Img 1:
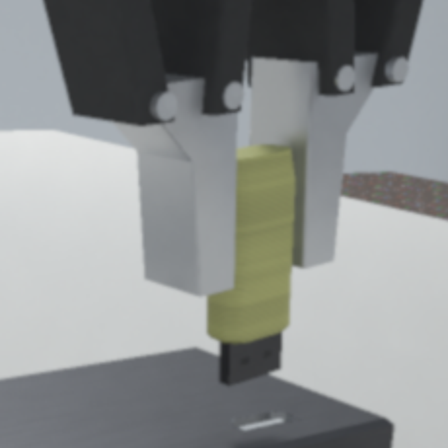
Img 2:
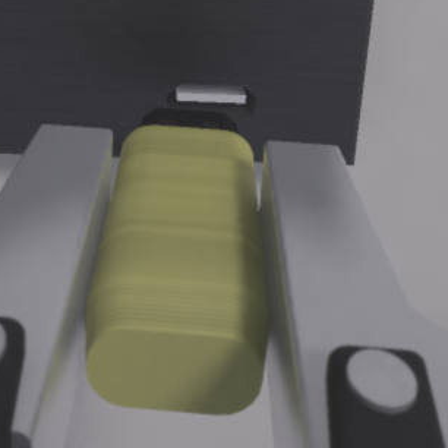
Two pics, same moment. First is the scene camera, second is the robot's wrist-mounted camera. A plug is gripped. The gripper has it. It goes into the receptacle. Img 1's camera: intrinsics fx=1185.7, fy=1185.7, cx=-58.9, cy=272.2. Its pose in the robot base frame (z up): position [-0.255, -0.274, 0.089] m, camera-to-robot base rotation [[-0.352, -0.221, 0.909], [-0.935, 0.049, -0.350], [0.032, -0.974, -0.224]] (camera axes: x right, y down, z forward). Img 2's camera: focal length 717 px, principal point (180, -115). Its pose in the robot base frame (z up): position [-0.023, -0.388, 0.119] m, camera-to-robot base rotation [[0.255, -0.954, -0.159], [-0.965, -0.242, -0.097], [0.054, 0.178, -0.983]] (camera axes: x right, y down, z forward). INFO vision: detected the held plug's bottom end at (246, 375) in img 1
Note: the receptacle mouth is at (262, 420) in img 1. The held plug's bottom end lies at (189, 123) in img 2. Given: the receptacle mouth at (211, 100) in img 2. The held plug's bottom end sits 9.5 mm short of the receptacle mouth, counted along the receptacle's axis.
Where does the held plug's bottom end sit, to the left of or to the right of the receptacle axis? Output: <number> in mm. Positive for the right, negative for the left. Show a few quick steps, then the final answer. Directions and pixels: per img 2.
Tip at (189, 123), receptacle at (211, 100)
Gap along the axis ≈ 9.5 mm
Pushed straight in, it lands at (185, 93)
Its miss has a component of 24.9 px to the left
Scale that way ≈ 6.2 px/mm
Offset = 24.9 / 6.2 = 4.0 mm
Answer: -4.0

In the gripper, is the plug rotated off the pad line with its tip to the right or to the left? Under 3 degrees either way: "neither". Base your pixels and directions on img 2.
neither

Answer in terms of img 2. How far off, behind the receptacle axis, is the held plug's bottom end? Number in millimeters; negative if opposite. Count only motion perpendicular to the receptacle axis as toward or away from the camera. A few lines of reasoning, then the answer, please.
Img 2: tip at (189, 123), receptacle at (211, 100)
Img 1: tip at (246, 375), receptacle at (262, 420)
Let g be the gap along the axis, d the offset away from img 2's camera, and s the offset to the right in img 2
s ≈ -4.0 mm
In img 2 it looks 2.5 mm out along the axis: 0.46 g + 0.89 d + 0.03 s = 2.5
In img 1 it looks 8.2 mm out along the axis: 0.95 g - 0.16 d + 0.28 s = 8.2
Solving: g = 9.5 mm, d = -2.0 mm
Answer: -2.0

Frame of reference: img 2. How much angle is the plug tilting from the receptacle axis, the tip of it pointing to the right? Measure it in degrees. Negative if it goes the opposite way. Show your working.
Tip at (189, 123)
30 mm back along its center line: (180, 264)
If it were straight, that would be at (207, 264)
The difference has a component of 27.0 px to the left
At about 9.37 px/mm, that's 27.0 / 9.37 = 2.9 mm
Its tail end leans asin(2.9 / 30) = 6° that way, so its tip points to the right
Answer: +6
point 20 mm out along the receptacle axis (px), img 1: (272, 321)
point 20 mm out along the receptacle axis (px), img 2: (226, 170)
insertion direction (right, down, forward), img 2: [-0.05, -0.18, 0.98]
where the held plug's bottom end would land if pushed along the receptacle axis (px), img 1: (242, 422)
